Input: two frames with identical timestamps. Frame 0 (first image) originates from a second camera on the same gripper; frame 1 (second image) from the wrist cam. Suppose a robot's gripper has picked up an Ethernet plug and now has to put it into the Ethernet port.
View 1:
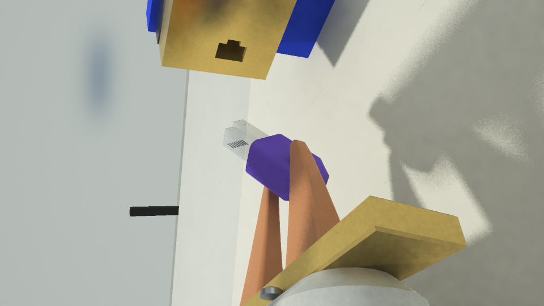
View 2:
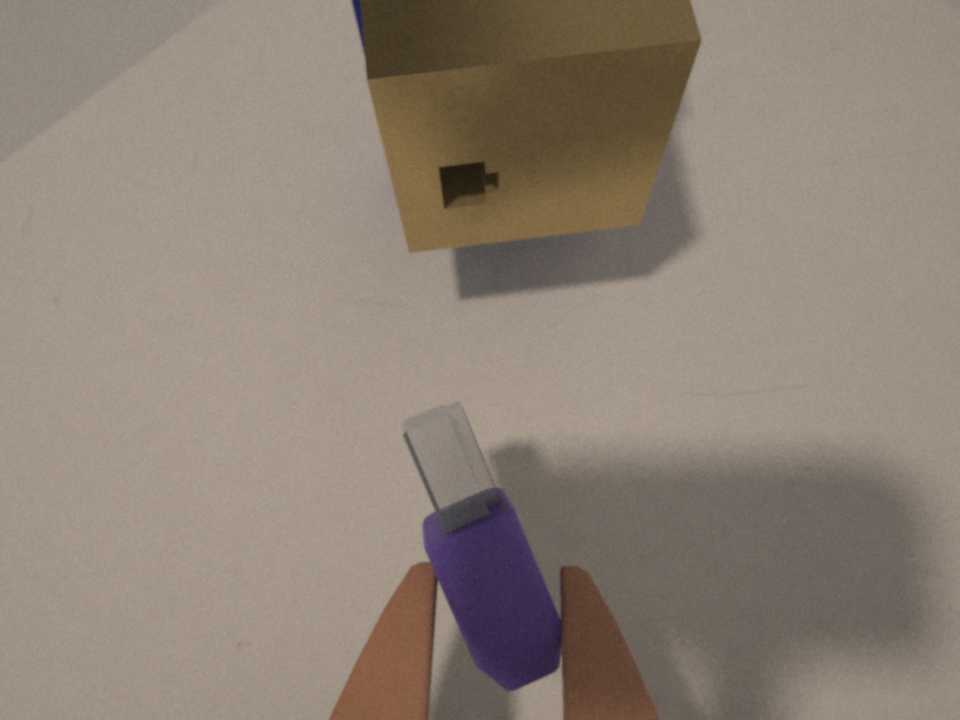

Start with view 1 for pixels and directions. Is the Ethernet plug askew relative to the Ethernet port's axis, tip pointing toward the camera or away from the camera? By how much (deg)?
1° away
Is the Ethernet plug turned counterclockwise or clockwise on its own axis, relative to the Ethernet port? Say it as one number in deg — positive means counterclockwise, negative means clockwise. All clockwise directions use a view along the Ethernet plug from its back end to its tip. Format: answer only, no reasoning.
-1
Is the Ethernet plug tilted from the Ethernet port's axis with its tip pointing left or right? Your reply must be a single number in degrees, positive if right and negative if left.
-30
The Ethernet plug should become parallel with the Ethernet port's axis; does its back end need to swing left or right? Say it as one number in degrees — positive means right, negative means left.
-30
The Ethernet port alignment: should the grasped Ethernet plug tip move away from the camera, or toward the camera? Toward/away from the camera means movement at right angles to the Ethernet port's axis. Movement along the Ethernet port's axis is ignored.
Toward
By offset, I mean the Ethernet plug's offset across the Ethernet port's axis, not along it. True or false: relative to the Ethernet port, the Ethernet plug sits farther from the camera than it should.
True
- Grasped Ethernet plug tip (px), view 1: (235, 133)
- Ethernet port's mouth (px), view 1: (231, 52)
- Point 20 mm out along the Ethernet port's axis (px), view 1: (241, 81)
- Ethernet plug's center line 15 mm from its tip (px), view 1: (263, 152)
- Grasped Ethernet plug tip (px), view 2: (423, 417)
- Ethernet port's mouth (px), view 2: (463, 186)
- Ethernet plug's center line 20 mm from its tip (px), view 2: (477, 545)
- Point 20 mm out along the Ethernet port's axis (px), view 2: (478, 296)
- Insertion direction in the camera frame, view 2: [-0.12, -0.93, 0.35]
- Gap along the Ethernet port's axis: 39.2 mm
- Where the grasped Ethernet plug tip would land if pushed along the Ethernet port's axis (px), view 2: (400, 181)
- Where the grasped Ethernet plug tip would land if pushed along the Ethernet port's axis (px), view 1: (217, 71)
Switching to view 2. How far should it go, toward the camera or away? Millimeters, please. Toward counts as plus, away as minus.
-3.3 mm
